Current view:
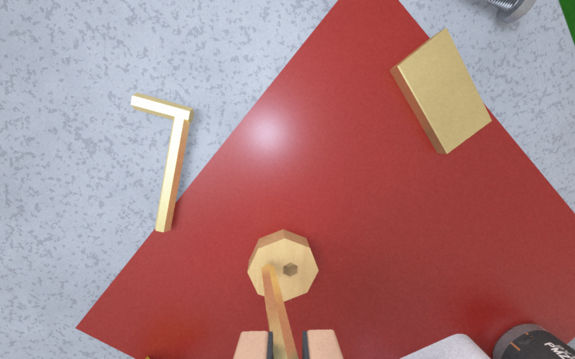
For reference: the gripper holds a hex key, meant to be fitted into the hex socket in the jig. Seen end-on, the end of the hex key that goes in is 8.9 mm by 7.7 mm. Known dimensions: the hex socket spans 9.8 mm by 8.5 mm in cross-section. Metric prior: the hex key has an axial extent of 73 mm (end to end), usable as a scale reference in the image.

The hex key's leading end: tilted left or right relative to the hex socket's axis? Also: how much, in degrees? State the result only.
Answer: Left, 6°

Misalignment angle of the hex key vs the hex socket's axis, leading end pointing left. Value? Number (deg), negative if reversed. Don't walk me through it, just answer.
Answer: 6

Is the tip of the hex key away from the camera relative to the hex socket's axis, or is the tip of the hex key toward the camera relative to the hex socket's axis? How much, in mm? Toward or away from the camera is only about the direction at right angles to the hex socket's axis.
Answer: Toward, 5.1 mm

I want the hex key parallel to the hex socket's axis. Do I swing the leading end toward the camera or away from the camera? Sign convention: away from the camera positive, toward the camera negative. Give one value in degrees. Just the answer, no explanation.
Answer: -4

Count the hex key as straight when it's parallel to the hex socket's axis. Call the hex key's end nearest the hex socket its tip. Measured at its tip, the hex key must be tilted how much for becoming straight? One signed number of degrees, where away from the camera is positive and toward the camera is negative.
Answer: -4°
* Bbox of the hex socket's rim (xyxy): [283, 263, 297, 277]
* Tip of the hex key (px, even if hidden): (267, 270)
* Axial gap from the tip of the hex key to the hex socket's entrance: 4.3 mm
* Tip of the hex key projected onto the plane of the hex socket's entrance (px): (267, 265)
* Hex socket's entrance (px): (290, 270)
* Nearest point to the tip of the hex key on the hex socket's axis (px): (291, 274)
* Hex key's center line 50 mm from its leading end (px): (281, 340)
